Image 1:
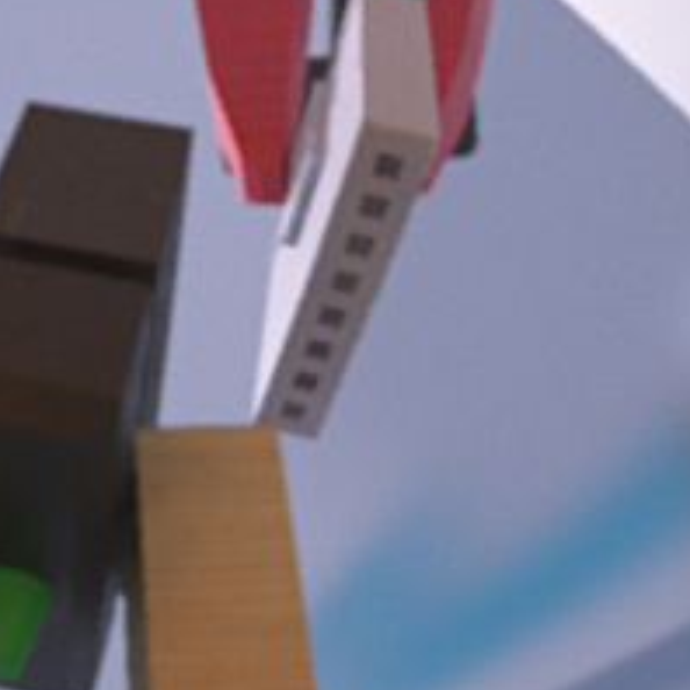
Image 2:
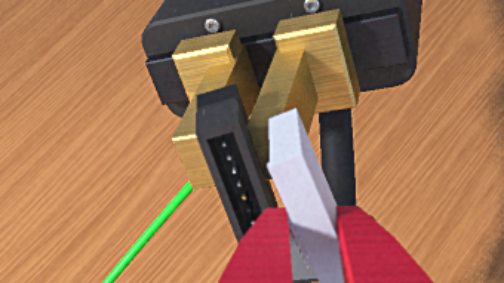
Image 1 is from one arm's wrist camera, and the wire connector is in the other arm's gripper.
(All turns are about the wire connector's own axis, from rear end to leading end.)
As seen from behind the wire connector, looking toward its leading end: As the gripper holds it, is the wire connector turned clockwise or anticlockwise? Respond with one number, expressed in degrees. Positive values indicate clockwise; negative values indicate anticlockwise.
-20.5
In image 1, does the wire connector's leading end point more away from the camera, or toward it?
toward
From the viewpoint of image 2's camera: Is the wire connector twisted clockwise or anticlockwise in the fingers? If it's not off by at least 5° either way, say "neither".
anticlockwise
